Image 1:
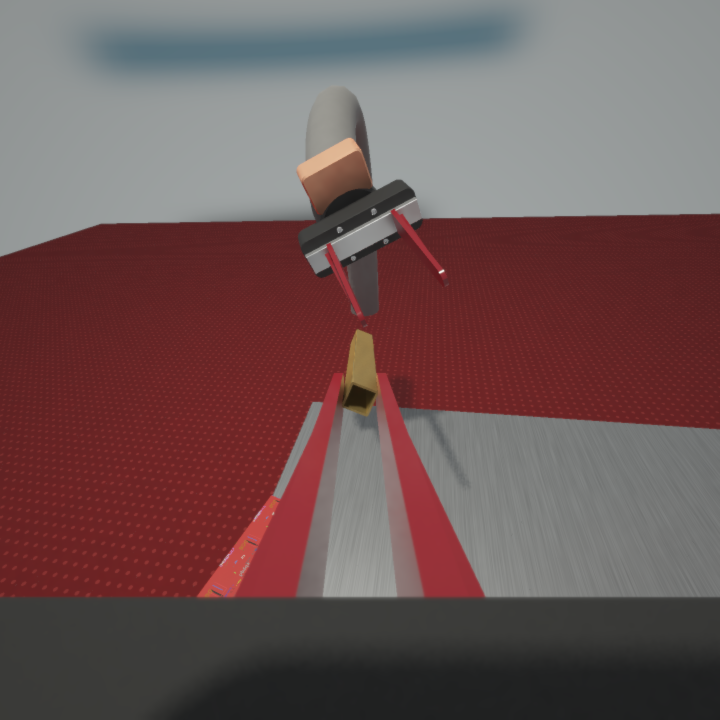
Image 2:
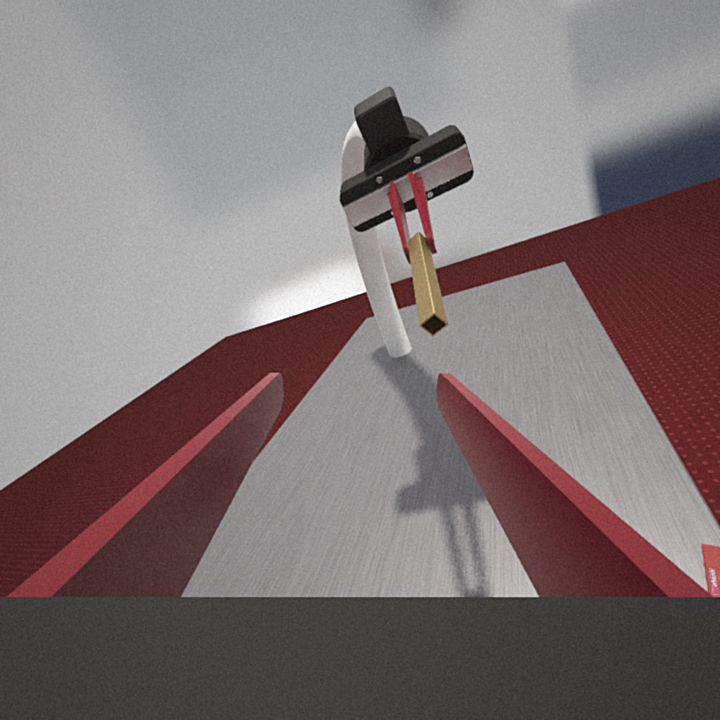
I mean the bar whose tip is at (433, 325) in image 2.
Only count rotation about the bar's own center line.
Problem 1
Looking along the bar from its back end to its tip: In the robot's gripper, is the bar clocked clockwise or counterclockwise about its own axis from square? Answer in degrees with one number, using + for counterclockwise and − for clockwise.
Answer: -22.3
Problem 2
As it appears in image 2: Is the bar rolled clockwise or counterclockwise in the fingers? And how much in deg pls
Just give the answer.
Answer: counterclockwise, 22.3°
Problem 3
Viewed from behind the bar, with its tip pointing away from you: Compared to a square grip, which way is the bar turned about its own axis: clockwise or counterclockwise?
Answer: clockwise
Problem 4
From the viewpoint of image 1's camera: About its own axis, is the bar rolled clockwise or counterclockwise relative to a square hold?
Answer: clockwise
